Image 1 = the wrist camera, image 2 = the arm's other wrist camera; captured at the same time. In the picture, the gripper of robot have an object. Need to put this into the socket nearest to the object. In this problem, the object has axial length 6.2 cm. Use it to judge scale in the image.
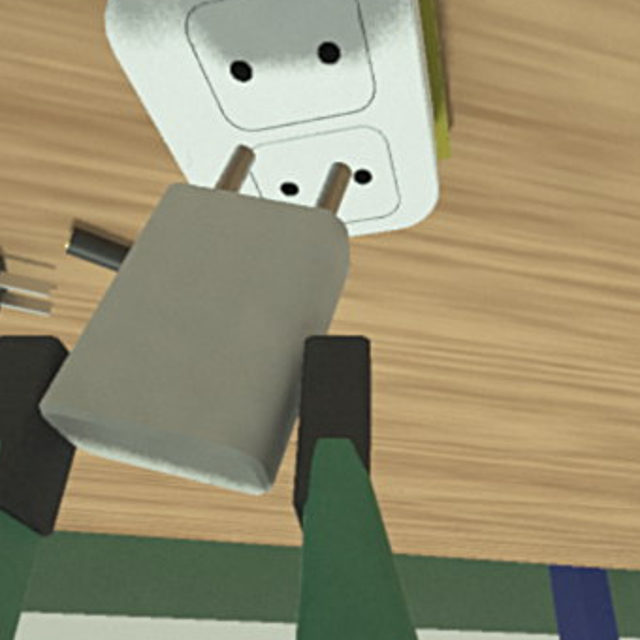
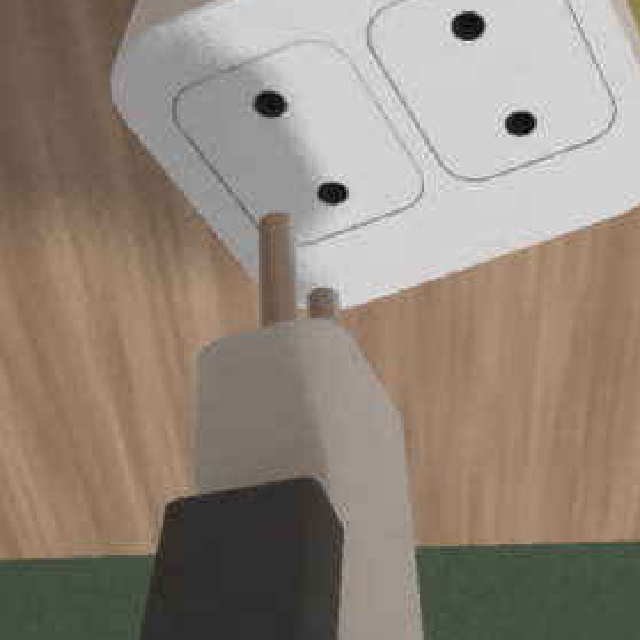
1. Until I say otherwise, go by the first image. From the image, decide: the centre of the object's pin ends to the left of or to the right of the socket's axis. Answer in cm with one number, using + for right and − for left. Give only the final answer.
0.40

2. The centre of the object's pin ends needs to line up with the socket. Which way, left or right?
left

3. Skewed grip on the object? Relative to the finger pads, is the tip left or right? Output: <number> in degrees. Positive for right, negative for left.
14

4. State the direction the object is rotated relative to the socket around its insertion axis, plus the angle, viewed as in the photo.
clockwise, 12°

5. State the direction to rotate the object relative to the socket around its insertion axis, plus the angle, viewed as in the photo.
counterclockwise, 12°

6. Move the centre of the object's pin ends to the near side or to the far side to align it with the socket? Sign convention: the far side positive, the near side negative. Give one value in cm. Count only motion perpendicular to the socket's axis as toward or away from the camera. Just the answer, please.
-0.23

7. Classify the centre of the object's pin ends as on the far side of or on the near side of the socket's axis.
far side

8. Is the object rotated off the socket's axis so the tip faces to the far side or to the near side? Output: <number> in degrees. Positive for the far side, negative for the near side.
-6

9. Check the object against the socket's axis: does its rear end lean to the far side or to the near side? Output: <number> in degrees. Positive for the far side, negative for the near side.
6
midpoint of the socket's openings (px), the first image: (284, 62)
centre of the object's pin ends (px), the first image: (293, 160)
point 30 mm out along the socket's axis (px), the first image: (271, 158)
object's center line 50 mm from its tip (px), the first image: (189, 384)
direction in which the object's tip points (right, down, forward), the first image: [0.25, -0.85, 0.46]
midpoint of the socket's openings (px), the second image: (302, 150)
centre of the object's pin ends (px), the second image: (301, 257)
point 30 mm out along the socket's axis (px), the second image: (283, 298)
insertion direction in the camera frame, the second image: [-0.05, -0.59, 0.80]
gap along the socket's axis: 2.67 cm
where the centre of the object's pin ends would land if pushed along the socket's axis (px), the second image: (316, 129)
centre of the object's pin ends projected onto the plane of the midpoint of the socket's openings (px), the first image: (302, 77)
